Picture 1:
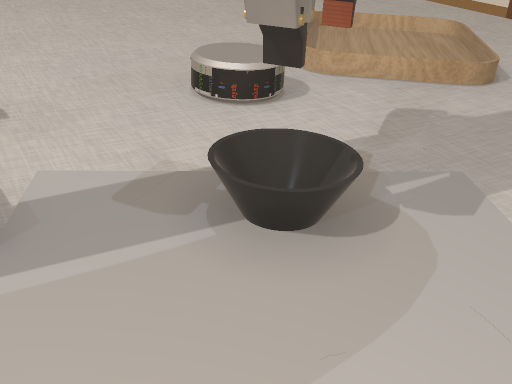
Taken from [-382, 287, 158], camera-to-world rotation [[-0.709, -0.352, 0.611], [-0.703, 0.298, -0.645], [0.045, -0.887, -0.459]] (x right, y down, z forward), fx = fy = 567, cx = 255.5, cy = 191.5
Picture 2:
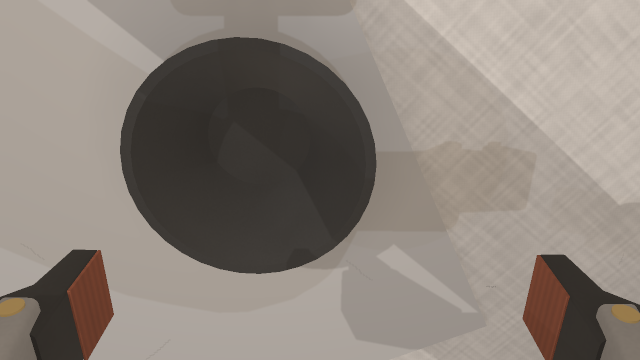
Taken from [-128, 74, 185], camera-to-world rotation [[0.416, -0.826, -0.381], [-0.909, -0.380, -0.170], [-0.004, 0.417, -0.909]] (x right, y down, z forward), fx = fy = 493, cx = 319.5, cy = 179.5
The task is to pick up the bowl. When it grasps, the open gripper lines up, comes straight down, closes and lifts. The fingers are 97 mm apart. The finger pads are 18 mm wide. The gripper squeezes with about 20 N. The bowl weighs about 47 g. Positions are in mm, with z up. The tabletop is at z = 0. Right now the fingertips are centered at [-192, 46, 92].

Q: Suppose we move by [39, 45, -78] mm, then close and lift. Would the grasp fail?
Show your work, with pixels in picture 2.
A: Open fingertips: [97, 1] and [392, 4]
Their height above the table: 13 mm
Way in: clear.
The fingers overlap it by 20 mm from their tips.
They only catch its edge, so the first finger pushes it aside.
Answer: Yes.
